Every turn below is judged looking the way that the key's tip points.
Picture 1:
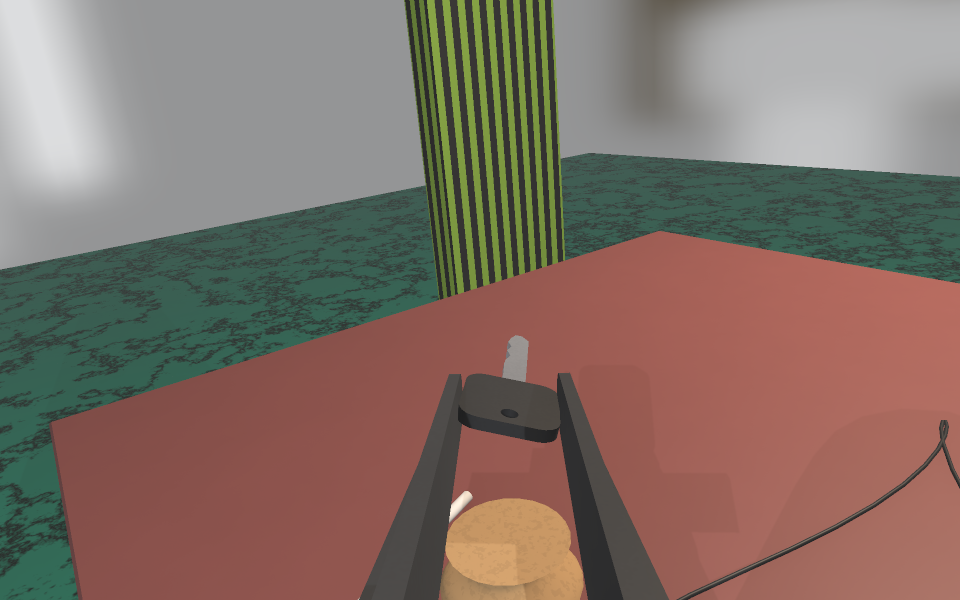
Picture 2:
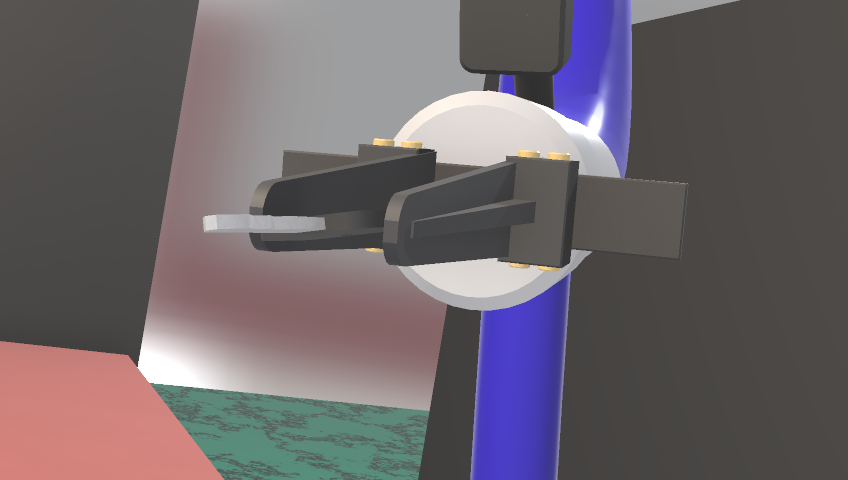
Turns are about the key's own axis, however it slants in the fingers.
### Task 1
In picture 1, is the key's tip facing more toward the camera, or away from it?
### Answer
away
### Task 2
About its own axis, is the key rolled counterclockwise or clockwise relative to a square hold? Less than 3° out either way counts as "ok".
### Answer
clockwise
